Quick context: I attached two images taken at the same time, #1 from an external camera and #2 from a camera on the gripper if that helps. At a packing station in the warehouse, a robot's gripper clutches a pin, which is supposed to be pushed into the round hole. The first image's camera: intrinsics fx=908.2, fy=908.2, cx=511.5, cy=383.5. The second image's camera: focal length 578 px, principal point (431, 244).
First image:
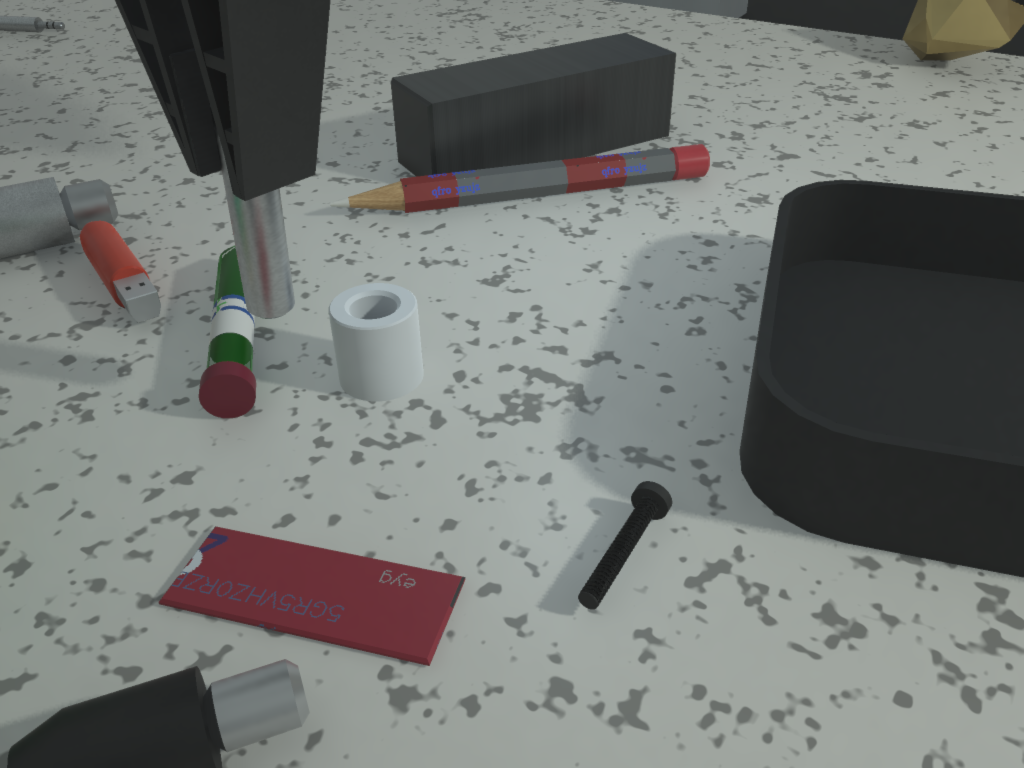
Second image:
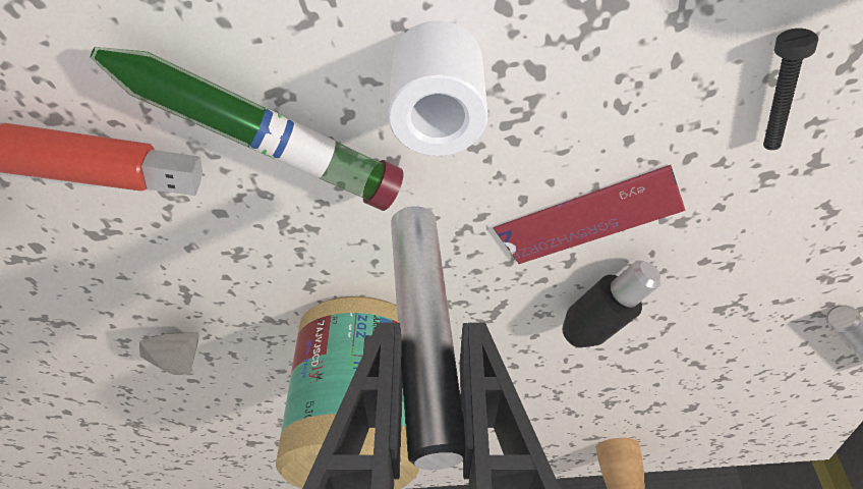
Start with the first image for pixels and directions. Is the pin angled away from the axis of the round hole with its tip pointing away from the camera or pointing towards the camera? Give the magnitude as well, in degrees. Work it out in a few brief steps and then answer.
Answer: If it were straight, the pin would be seen about 60° from end-on
It's seen about 55° from end-on
Its back end leans 60 - 55 = 5° towards the camera, so its tip points away from the camera
Answer: Away, 5°
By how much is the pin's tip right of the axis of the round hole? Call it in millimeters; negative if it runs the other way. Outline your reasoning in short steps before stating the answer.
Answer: Tip at (271, 307), round hole at (372, 304)
Gap along the axis ≈ 6.8 mm
Pushed straight in, it lands at (276, 334)
Its miss has a component of 99.6 px left
Scale that way ≈ 4.62 px/mm
Offset = 99.6 / 4.62 = 21.6 mm
Answer: -21.6
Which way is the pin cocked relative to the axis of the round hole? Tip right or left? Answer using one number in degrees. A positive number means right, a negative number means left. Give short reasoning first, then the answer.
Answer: Tip at (271, 307)
20 mm back along its center line: (258, 224)
If it were straight, that would be at (253, 220)
The difference has a component of 4.2 px right
At about 5.23 px/mm, that's 4.2 / 5.23 = 0.8 mm
Its back end leans asin(0.8 / 20) = 2° that way, so its tip points left
Answer: -2
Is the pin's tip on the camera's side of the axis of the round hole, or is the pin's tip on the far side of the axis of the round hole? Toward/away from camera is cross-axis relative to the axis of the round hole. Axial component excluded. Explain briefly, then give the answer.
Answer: The first image: tip at (271, 307), round hole at (372, 304)
The second image: tip at (413, 218), round hole at (437, 119)
Let g be the gap along the axis, d the offset away from the first image's camera, and s the offset to the right in the first image
s ≈ -21.5 mm
In the first image it looks 1.7 mm out along the axis: 0.86 g + 0.51 d + 0.03 s = 1.7
In the second image it looks -5.8 mm across the axis (right is positive): -0.85 d + 0.53 s = -5.8
Solving: g = 6.6 mm, d = -6.6 mm
Answer: Camera's side
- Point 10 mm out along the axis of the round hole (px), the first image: (367, 265)
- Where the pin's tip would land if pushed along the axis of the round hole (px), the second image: (413, 196)
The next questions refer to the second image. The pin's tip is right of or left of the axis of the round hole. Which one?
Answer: Left
